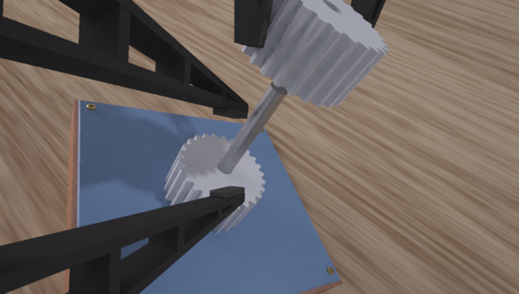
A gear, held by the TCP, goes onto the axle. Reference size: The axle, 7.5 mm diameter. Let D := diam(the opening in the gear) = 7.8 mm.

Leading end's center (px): x=292, y=63
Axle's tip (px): x=279, y=88
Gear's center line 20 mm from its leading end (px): x=328, y=12
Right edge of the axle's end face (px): x=287, y=94
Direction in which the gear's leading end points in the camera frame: [-0.48, 0.62, 0.62]
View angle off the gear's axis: 68.6°
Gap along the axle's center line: 10.5 mm
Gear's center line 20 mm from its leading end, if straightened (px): x=327, y=11
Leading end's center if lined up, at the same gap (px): x=294, y=65
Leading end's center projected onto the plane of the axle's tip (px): x=277, y=85
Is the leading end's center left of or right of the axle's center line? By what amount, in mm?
Left, 1.1 mm
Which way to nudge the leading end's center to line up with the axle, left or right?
Right
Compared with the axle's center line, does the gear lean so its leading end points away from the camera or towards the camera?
Away
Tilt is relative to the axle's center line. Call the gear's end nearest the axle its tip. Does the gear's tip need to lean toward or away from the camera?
It needs to lean toward the camera.
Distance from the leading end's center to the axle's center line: 1.4 mm
